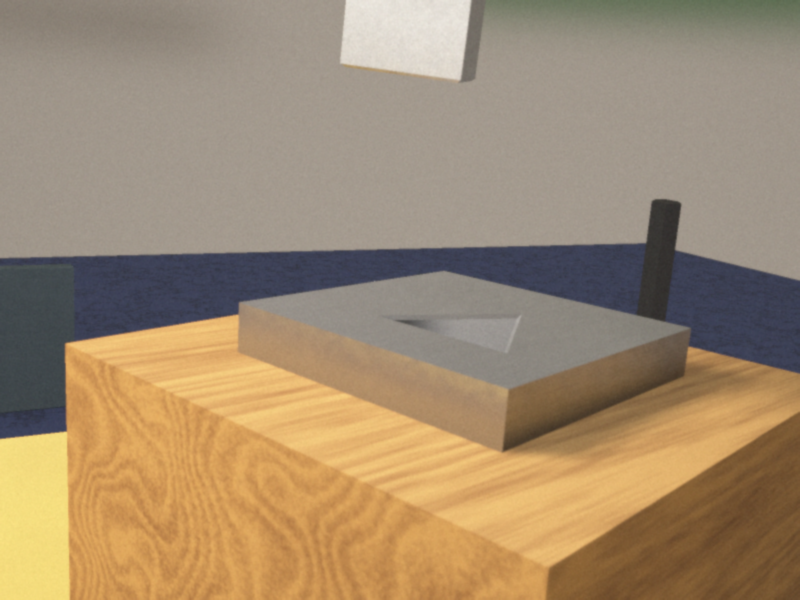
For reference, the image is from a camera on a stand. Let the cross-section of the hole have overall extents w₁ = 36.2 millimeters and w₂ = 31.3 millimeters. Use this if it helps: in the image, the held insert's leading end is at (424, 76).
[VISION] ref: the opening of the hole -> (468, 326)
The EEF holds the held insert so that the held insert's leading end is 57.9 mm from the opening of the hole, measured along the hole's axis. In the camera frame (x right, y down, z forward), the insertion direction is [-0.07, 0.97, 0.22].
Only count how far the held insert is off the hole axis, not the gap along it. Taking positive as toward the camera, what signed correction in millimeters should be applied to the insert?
+5 mm
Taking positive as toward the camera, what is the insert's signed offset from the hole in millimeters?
-5 mm
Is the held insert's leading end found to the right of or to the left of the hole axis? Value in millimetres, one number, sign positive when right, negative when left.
-15
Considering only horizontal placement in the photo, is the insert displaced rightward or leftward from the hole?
It's displaced leftward.
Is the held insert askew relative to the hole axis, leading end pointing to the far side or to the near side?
Far side
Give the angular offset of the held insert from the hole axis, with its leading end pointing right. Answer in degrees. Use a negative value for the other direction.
-3
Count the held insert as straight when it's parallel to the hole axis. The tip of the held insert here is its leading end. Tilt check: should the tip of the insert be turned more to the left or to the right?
right
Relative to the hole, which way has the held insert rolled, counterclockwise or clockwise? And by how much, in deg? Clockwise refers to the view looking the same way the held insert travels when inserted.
3° counterclockwise
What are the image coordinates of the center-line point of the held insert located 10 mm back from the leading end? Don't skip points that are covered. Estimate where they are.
(430, 32)
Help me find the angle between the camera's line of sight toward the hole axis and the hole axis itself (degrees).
76
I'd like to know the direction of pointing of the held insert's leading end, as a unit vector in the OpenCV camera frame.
[-0.12, 0.96, 0.27]
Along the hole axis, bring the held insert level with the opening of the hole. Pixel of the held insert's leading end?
(407, 316)
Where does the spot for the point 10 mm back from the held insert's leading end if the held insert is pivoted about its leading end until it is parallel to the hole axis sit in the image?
(427, 32)
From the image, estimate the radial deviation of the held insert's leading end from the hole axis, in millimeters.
16
